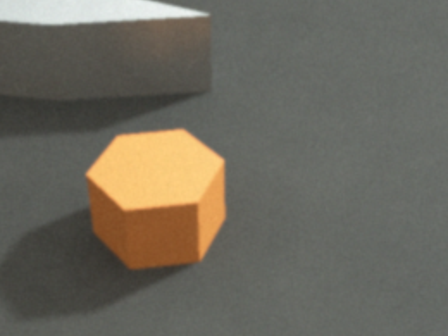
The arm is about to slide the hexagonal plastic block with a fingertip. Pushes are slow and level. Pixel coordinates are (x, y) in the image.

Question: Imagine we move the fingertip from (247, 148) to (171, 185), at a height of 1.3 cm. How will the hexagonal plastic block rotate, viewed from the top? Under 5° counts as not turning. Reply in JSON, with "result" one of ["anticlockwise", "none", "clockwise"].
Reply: {"result": "none"}
